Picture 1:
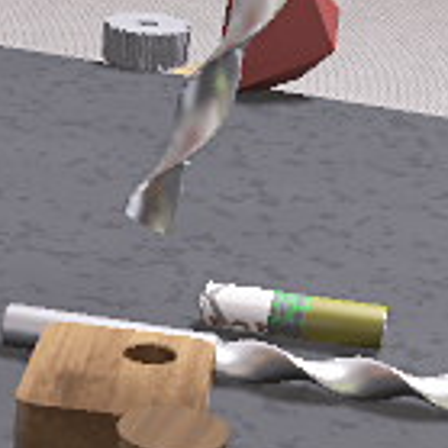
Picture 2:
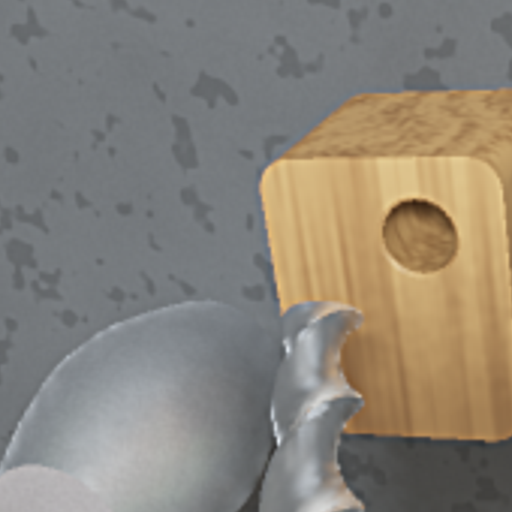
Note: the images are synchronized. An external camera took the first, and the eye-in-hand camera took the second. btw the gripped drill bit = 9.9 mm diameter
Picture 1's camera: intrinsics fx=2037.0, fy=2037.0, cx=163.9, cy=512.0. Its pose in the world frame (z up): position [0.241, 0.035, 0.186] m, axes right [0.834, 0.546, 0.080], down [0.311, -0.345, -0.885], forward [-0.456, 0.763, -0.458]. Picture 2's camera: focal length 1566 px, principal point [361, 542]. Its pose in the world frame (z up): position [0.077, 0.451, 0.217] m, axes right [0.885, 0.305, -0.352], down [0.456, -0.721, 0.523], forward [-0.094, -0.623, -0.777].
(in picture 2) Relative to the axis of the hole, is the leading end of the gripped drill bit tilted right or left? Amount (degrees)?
Left, 21°
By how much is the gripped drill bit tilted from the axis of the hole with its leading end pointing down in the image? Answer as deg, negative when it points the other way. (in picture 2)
+5
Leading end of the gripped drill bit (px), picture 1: [144, 221]
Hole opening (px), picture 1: [149, 352]
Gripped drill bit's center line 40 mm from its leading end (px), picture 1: [238, 34]
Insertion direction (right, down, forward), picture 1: [-0.08, 0.89, 0.46]
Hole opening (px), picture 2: [418, 238]
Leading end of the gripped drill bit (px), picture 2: [323, 318]
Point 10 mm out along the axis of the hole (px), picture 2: [393, 267]
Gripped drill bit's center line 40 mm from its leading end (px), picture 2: [314, 462]
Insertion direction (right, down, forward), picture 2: [0.35, -0.52, 0.78]
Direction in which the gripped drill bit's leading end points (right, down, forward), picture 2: [0.00, -0.49, 0.87]
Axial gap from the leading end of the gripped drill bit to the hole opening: 27 mm
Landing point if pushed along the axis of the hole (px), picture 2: [397, 236]
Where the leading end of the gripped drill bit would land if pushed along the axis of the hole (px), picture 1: [134, 350]
